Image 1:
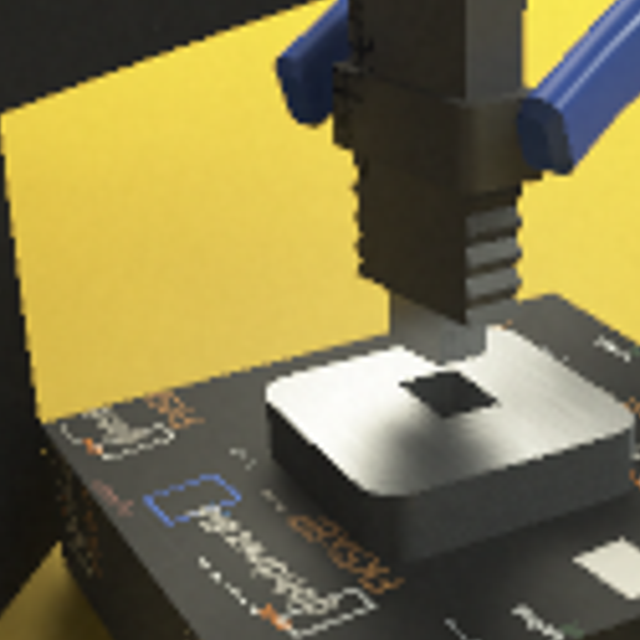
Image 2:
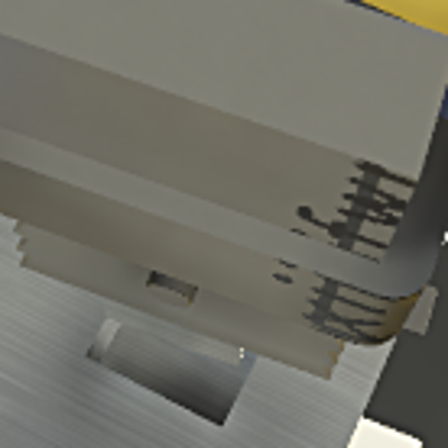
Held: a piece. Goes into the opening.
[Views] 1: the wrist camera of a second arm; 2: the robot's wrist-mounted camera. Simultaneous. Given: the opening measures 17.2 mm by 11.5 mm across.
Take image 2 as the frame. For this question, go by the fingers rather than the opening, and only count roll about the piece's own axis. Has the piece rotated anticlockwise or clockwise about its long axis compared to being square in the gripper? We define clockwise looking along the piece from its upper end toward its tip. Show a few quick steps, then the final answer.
Across its tip, its midline runs from (124,280) to (248,326)
Square in the fingers, that would run from (120,301) to (252,304)
So it's rolled about 19° clockwise
So: clockwise
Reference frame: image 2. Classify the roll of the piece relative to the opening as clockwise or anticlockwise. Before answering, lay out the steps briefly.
Across its tip, its midline runs from (124,280) to (248,326)
Matched to the opening, that would run from (128,273) to (245,333)
So it's rolled about 7° anticlockwise
So: anticlockwise
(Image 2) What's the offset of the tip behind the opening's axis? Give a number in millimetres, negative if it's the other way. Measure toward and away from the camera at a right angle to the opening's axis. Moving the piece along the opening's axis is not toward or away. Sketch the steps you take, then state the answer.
Image 2: tip at (186,303), opening at (176,346)
Image 1: tip at (436,349), opening at (448,392)
Let g be the gap along the axis, d the offset away from image 2's camera, and s the offset to the right in image 2
s ≈ 0.7 mm
In image 2 it looks 4.6 mm out along the axis: 0.31 g + 0.95 d - 0.01 s = 4.6
In image 1 it looks 7.5 mm out along the axis: 0.9 g - 0.34 d + 0.27 s = 7.5
Solving: g = 8.9 mm, d = 2.0 mm
So: 2.0
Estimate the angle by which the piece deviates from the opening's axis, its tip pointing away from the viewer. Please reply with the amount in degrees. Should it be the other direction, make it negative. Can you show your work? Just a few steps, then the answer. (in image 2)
If it were straight, the piece would be seen about 20° from end-on
It's seen about 17° from end-on
Its upper end leans 20 - 17 = 3° toward the viewer, so its tip points away from the viewer
So: 3
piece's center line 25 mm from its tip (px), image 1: (435,206)
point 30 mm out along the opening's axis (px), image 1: (443,228)
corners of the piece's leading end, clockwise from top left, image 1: (391,342), (433,331), (482,355), (439,367)
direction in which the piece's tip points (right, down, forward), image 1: [-0.04, 0.89, 0.46]
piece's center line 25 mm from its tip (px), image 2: (196,223)
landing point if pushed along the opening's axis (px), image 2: (184,330)
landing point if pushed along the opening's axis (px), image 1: (438,395)
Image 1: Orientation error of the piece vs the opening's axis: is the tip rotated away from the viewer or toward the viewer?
toward
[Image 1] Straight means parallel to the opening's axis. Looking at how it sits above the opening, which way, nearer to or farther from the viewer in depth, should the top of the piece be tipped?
Toward the viewer
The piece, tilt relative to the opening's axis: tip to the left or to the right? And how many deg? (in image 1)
1° left
